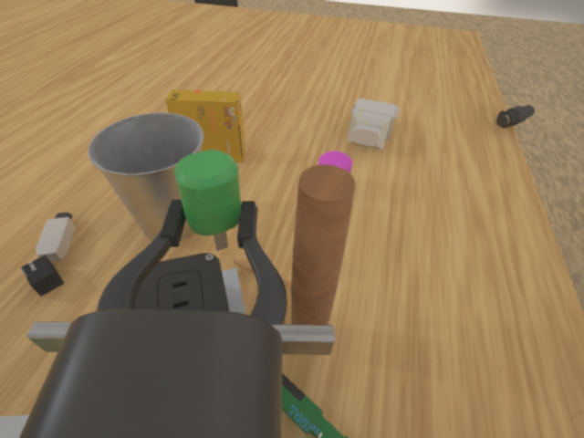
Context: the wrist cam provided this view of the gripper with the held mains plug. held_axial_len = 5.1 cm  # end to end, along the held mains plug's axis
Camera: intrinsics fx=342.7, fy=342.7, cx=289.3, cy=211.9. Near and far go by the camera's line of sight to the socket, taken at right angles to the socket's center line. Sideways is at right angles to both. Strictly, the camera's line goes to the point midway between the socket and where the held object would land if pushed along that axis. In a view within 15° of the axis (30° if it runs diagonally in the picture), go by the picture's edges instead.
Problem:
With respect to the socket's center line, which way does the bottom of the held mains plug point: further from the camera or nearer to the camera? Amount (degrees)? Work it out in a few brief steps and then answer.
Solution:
Bottom at x=218, y=239
50 mm back along its center line: x=205, y=165
If it were straight, that would be at x=203, y=164
The difference has a component of 1.7 px nearer to the camera
At about 1.43 px/mm, that's 1.7 / 1.43 = 1.2 mm
Its top leans asin(1.2 / 50) = 1° that way, so its bottom points further from the camera
Answer: 1° further
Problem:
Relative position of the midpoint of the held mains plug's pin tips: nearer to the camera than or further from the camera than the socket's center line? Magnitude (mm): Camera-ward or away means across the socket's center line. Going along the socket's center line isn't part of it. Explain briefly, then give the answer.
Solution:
Bottom at x=218, y=239, socket at x=180, y=294
Gap along the axis ≈ 23.1 mm
Pushed straight in, it lands at x=223, y=265
Its miss has a component of 13.7 px further from the camera
Scale that way ≈ 1.45 px/mm
Offset = 13.7 / 1.45 = 9.4 mm
Answer: 9.4 mm further
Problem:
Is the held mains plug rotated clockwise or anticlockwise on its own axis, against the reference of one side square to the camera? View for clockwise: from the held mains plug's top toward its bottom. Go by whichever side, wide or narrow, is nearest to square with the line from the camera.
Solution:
Anticlockwise
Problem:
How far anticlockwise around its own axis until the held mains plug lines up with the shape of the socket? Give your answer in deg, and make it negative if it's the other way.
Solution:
-11
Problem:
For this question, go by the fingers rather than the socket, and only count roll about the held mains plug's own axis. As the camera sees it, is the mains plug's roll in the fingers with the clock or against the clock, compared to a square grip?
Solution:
against the clock
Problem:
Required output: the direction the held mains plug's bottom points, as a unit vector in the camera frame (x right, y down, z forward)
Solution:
[-0.04, 0.69, 0.72]
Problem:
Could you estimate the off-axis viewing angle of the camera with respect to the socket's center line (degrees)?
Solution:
35
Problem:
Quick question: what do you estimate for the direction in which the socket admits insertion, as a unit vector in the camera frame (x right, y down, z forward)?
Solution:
[-0.02, 0.71, 0.71]
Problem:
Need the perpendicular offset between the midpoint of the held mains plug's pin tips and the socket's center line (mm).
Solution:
28.2
